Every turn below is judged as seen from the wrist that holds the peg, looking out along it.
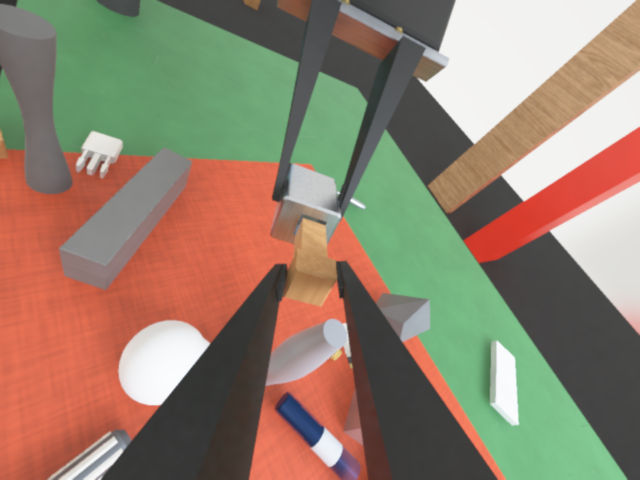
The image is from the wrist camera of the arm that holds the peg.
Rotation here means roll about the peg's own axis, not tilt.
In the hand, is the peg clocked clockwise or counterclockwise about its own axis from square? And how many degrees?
Clockwise, 24°
